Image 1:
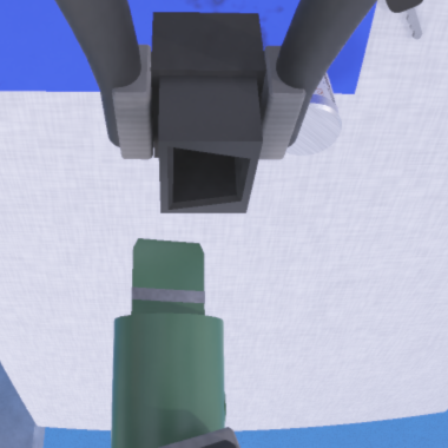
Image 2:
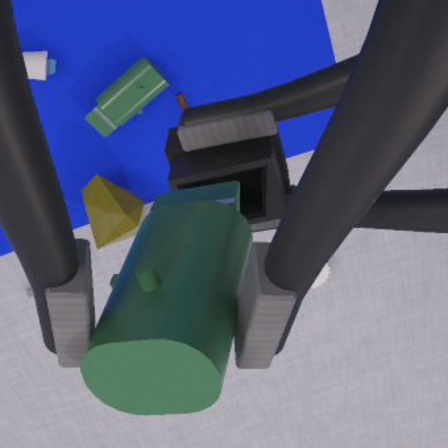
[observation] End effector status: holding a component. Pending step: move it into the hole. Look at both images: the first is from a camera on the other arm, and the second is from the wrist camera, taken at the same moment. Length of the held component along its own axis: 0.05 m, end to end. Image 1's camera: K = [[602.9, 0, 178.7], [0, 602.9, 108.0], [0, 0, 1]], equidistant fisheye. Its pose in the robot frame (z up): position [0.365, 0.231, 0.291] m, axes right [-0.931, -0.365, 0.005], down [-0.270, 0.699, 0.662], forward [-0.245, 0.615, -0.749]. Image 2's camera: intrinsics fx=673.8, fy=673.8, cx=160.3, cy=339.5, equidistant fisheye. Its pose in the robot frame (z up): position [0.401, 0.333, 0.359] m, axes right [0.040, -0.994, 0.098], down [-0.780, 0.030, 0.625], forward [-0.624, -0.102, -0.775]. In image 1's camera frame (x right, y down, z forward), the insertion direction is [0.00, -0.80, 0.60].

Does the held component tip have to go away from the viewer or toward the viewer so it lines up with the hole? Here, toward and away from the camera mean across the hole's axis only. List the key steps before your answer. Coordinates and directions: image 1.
Image 1: leading end at [169, 252], hole at [206, 181]
Image 2: leading end at [206, 205], hole at [228, 199]
Let g be the gap along the axis, d the offset away from image 1's camera, and s the offset to the right in image 1
s ≈ -6.4 mm
In image 1 it looks 11.5 mm out along the axis: 0.87 g + 0.5 d + 0.02 s = 11.5
In image 2 it looks -4.7 mm across the axis (right is positive): -0.95 d + 0.31 s = -4.7
Solving: g = 11.7 mm, d = 2.9 mm
Answer: Toward
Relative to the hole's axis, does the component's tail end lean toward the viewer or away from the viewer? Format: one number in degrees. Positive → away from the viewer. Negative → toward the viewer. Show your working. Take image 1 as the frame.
If it were straight, the component would be seen about 67° from end-on
It's seen about 75° from end-on
Its tail end leans 75 - 67 = 8° away from the viewer, so its leading end points toward the viewer
Answer: 8
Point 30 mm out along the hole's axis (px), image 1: [211, 354]
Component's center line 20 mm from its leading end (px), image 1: [168, 373]
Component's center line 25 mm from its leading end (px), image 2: [182, 278]
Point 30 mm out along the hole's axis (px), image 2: [226, 277]
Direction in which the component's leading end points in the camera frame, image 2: [0.23, -0.69, 0.69]
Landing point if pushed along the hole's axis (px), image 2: [208, 178]
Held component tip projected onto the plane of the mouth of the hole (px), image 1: [170, 190]
